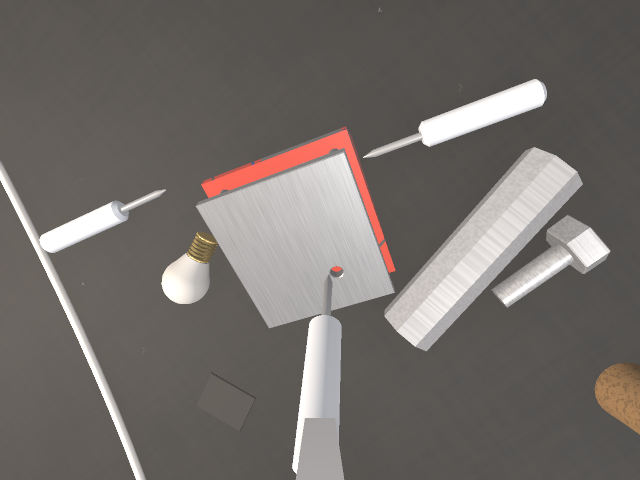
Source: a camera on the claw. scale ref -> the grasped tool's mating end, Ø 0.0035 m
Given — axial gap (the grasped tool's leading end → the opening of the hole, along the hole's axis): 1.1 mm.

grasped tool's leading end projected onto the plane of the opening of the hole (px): [328, 273]
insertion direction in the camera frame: [0.02, -0.50, 0.87]
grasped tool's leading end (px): [328, 274]
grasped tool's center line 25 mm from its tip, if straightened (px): [329, 313]

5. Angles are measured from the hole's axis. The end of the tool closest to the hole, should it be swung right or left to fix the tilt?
It should be swung left.

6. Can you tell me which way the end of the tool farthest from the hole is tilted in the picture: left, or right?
Left
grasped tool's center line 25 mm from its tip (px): [325, 317]

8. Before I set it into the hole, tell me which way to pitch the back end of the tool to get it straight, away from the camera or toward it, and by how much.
Toward the camera by 4°

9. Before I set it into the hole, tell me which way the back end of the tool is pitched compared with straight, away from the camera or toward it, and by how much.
Away from the camera by 4°
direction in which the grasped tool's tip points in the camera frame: [0.06, -0.56, 0.82]

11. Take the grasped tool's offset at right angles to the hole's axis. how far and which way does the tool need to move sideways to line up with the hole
3 mm right

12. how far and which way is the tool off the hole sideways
3 mm left
